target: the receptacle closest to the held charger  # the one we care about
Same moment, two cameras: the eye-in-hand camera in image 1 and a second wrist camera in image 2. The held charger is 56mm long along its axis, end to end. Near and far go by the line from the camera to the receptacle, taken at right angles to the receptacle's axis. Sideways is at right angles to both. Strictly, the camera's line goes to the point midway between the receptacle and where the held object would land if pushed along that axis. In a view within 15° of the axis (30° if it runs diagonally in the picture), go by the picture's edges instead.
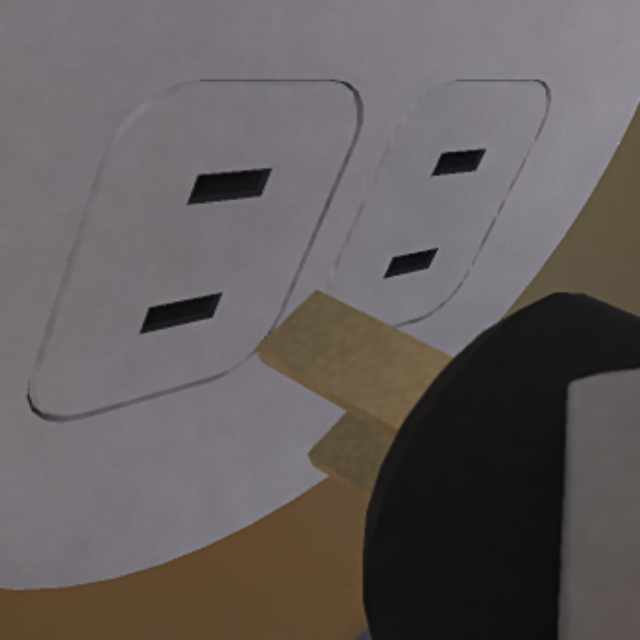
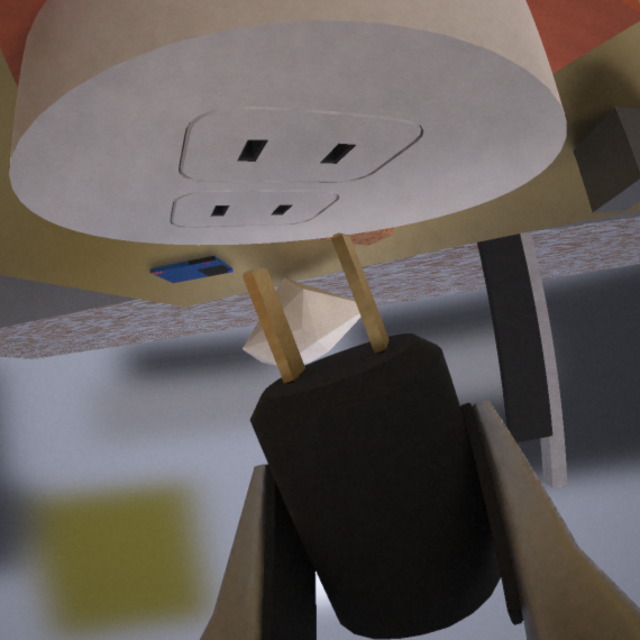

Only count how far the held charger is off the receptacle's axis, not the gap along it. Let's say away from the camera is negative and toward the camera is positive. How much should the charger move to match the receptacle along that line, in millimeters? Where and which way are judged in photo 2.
-0.6 mm

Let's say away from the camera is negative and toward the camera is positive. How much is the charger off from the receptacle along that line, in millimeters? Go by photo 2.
+0.6 mm

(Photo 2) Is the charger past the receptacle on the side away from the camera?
No

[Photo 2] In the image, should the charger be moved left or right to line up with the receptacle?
Right

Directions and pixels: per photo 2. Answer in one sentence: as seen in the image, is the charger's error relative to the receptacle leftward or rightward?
Its error is leftward.

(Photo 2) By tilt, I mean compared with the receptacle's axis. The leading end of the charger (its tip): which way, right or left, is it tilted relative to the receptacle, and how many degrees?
Left, 15.9°

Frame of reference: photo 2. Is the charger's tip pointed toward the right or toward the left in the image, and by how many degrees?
Toward the left, 15.9°

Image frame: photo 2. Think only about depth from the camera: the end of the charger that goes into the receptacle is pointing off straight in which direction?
Toward the camera

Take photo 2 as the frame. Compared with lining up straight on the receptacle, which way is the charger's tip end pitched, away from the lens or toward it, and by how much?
Toward the lens, 4.8°

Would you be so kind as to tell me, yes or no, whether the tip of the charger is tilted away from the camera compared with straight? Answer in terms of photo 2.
No
